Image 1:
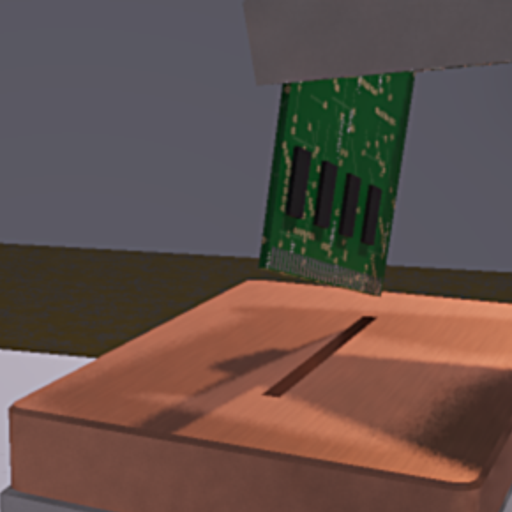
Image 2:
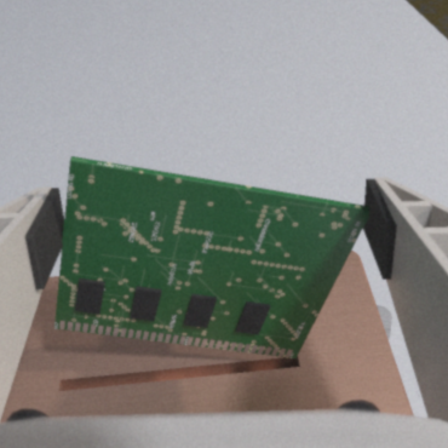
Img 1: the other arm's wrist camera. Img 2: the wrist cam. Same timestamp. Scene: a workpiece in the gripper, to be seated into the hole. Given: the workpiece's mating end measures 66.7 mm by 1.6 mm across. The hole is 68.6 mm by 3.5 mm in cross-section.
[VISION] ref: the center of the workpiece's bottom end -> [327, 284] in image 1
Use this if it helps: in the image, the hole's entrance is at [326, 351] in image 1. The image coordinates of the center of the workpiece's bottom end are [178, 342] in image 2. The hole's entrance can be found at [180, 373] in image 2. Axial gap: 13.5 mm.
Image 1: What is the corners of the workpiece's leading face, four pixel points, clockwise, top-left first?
[260, 269], [269, 269], [379, 296], [372, 296]

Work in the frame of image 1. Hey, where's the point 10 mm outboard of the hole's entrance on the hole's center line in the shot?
[331, 303]

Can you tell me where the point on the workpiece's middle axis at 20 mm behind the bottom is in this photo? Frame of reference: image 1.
[342, 182]

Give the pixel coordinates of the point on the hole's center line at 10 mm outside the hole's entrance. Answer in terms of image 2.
[177, 353]

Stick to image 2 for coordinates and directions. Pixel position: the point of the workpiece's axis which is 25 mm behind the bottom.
[196, 282]

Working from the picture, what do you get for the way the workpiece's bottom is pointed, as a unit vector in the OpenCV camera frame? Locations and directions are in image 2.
[-0.23, 0.77, 0.59]

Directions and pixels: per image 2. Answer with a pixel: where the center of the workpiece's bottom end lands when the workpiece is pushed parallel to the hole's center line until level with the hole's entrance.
[182, 368]

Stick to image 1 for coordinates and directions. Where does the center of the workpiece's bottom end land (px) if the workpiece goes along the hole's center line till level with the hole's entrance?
[321, 349]

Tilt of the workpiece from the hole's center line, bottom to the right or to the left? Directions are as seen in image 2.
Left

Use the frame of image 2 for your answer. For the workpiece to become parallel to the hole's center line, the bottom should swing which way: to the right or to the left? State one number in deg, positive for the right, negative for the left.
15

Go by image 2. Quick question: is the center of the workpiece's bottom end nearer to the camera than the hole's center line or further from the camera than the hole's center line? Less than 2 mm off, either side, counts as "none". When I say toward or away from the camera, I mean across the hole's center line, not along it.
none

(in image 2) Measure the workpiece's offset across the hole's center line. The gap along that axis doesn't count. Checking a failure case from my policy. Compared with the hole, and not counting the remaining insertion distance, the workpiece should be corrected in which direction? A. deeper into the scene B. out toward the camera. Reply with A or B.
B

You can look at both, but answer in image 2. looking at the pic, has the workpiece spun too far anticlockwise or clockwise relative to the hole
clockwise

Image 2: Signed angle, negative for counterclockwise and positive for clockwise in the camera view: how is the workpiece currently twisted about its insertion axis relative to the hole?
5°
